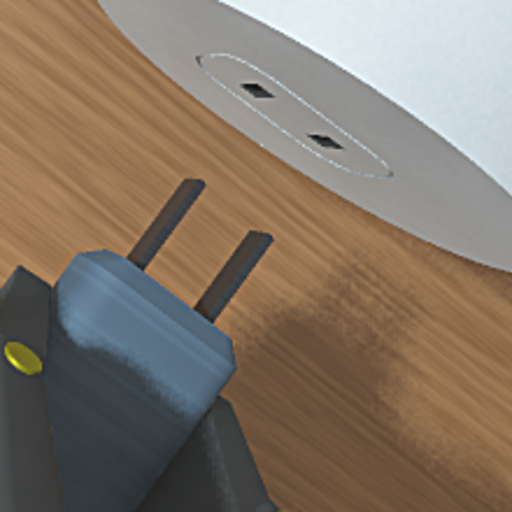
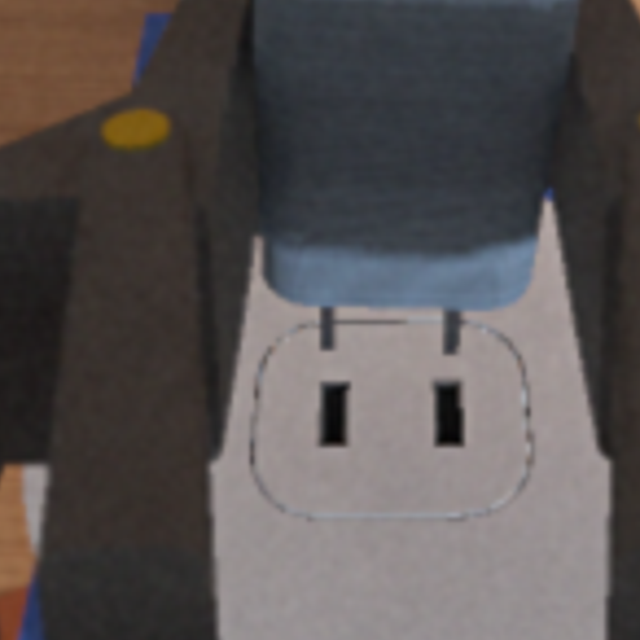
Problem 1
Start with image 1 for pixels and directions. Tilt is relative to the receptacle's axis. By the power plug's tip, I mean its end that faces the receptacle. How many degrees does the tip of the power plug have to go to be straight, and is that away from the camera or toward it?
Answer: 5°, toward the camera
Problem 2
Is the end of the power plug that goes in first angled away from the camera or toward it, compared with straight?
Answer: away
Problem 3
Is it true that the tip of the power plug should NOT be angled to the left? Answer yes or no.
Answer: no
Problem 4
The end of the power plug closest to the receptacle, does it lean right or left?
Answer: It leans right.
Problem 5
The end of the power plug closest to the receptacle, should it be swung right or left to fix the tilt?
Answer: It should be swung left.
